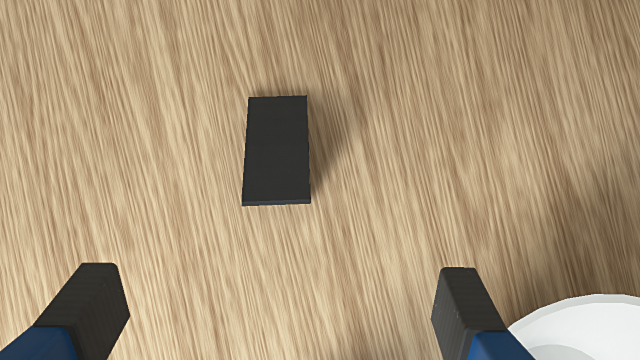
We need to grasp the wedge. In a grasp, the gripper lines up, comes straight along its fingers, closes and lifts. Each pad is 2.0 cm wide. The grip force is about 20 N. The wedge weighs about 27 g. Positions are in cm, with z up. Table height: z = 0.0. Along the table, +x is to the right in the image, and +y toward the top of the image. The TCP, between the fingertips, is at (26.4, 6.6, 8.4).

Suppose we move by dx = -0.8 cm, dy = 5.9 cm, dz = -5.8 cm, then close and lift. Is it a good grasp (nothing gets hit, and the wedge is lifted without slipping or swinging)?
No.

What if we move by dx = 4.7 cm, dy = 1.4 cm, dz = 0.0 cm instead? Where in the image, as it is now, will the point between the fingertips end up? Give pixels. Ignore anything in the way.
(430, 246)

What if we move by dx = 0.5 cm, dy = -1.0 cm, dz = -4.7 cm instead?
(302, 291)
